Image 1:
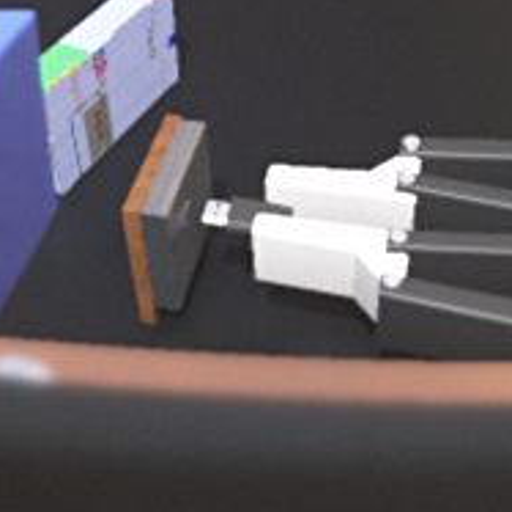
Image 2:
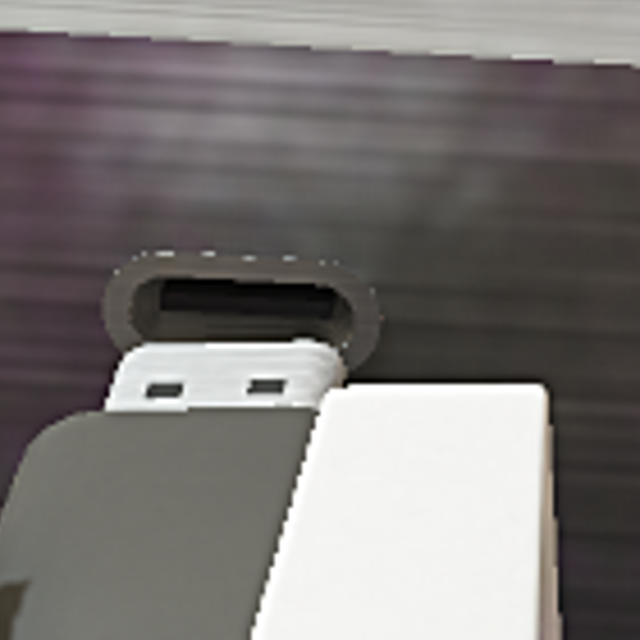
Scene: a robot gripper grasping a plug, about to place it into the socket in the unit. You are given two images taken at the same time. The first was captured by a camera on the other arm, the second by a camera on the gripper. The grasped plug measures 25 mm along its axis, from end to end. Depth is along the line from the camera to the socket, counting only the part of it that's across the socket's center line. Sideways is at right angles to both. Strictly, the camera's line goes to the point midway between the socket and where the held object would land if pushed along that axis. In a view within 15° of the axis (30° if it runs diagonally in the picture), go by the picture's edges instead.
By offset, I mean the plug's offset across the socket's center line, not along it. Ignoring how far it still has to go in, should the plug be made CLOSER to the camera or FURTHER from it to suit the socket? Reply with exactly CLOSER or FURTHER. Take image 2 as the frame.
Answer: FURTHER
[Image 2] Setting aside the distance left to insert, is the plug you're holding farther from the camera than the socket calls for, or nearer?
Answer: Nearer
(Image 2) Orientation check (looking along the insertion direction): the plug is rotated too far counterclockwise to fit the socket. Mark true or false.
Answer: True
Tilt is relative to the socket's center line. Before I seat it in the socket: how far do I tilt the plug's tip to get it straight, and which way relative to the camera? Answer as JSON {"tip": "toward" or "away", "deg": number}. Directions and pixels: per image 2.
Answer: {"tip": "away", "deg": 2.6}
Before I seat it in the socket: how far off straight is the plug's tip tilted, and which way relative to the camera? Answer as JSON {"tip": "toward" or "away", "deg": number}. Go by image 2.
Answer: {"tip": "toward", "deg": 2.6}
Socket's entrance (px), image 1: [183, 213]
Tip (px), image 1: [205, 211]
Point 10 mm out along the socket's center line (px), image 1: [216, 218]
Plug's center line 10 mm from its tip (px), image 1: [239, 216]
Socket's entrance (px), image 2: [241, 315]
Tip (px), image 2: [232, 369]
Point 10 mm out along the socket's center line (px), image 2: [192, 447]
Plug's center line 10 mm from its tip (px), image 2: [186, 529]
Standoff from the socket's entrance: 6.5 mm
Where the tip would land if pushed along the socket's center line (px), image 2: [263, 287]
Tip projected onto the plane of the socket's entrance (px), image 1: [184, 208]
